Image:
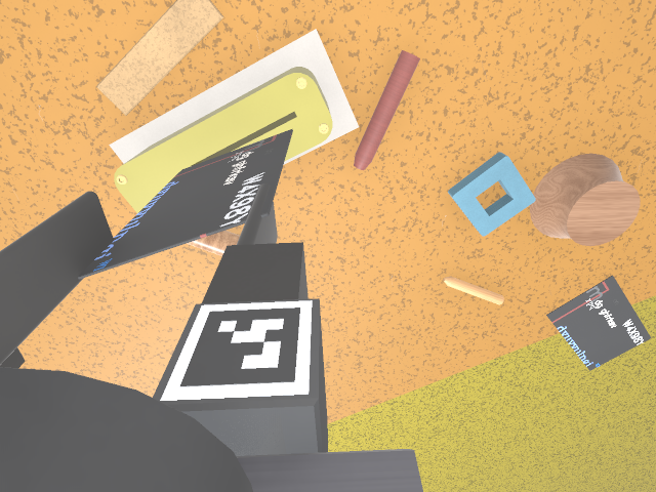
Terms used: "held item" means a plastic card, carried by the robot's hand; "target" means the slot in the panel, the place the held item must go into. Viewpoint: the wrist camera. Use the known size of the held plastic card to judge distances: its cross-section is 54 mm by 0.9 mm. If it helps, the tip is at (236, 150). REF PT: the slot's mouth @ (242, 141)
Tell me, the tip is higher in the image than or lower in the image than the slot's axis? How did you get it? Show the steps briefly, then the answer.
Tip at (236, 150), slot at (242, 141)
Gap along the axis ≈ 9.1 mm
Pushed straight in, it lands at (239, 145)
Its miss has a component of 3.4 px down in the image
Scale that way ≈ 2.17 px/mm
Offset = 3.4 / 2.17 = 1.6 mm
Final answer: Lower
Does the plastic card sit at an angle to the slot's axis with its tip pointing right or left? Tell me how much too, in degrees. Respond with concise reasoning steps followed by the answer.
Tip at (236, 150)
50 mm back along its center line: (206, 192)
If it were straight, that would be at (210, 191)
The difference has a component of 4.7 px left
At about 3.09 px/mm, that's 4.7 / 3.09 = 1.5 mm
Its tail end leans asin(1.5 / 50) = 2° that way, so its tip points right
Final answer: Right, 2°
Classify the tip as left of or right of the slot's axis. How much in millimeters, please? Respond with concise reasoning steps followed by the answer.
Tip at (236, 150), slot at (242, 141)
Gap along the axis ≈ 9.1 mm
Pushed straight in, it lands at (239, 145)
Its miss has a component of 3.4 px left
Scale that way ≈ 2.17 px/mm
Offset = 3.4 / 2.17 = 1.6 mm
Final answer: Left, 1.6 mm
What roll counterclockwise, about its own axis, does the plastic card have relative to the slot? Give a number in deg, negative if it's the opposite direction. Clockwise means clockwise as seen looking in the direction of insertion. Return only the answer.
-6
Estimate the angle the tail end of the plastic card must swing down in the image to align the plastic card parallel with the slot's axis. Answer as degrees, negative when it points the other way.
-1
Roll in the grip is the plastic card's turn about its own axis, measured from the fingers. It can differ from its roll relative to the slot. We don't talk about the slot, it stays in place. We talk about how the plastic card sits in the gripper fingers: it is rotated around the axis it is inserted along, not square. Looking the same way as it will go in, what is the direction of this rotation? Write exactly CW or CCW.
CCW
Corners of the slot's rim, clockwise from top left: (190, 165), (294, 111), (297, 116), (194, 170)
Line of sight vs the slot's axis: 17°
